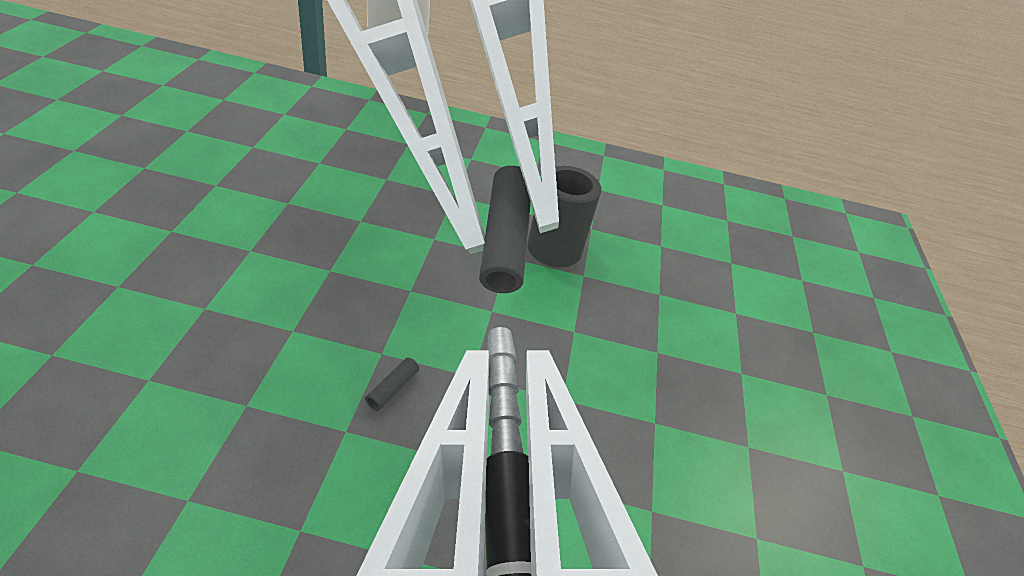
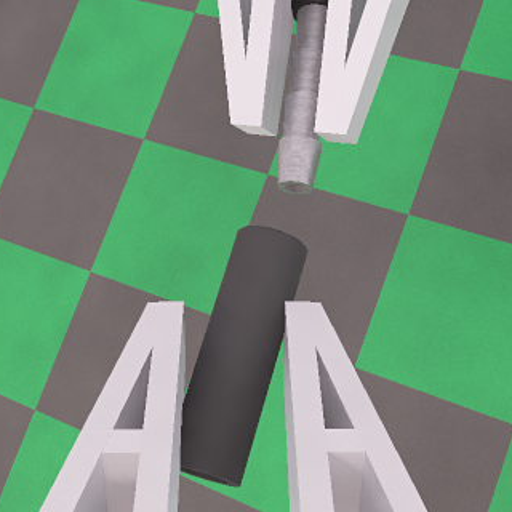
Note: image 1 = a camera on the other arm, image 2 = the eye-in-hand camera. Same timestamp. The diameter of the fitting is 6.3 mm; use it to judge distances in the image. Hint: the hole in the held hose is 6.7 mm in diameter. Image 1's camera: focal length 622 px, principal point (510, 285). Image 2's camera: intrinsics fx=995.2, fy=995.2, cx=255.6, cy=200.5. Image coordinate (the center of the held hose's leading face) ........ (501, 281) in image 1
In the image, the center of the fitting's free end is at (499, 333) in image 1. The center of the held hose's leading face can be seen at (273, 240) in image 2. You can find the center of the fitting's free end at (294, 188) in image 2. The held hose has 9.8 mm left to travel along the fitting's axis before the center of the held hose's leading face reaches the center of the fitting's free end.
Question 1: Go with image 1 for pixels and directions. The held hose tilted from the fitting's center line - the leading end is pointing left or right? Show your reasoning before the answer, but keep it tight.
Leading end at (501, 281)
30 mm back along its center line: (512, 183)
If it were straight, that would be at (494, 186)
The difference has a component of 17.7 px right
At about 4.09 px/mm, that's 17.7 / 4.09 = 4.3 mm
Its back end leans asin(4.3 / 30) = 8° that way, so its leading end points left
=> Left
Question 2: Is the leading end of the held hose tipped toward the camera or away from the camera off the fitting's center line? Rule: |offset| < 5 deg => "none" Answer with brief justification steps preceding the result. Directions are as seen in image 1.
Leading end at (501, 281)
30 mm back along its center line: (512, 183)
If it were straight, that would be at (494, 186)
The difference has a component of 2.7 px toward the camera
At about 3.07 px/mm, that's 2.7 / 3.07 = 0.9 mm
Its back end leans asin(0.9 / 30) = 2° that way, so its leading end points away from the camera
=> none
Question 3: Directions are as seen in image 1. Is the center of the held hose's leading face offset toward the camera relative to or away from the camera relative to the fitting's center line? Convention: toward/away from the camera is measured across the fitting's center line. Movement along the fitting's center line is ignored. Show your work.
Image 1: leading end at (501, 281), fitting at (499, 333)
Image 2: leading end at (273, 240), fitting at (294, 188)
Let g be the gap along the axis, d the offset away from image 1's camera, and s the offset to the right in image 1
s ≈ 1.0 mm
In image 1 it looks 11.2 mm out along the axis: 0.83 g - 0.56 d = 11.2
In image 2 it looks 7.2 mm out along the axis: 0.93 g + 0.37 d + 0.07 s = 7.2
Solving: g = 9.8 mm, d = -5.4 mm
=> Toward
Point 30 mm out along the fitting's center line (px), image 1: (493, 231)
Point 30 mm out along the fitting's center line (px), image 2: (266, 402)
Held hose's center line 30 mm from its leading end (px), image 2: (204, 466)
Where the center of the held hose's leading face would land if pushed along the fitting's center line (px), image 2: (282, 171)
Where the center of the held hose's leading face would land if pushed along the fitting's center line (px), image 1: (503, 318)
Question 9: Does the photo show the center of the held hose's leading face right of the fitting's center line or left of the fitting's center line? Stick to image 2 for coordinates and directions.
Left
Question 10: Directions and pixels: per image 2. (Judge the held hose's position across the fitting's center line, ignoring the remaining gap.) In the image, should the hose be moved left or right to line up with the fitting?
Right
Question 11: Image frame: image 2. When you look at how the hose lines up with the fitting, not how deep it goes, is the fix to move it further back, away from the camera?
Yes
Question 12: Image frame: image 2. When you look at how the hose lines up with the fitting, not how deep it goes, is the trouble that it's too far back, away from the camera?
No
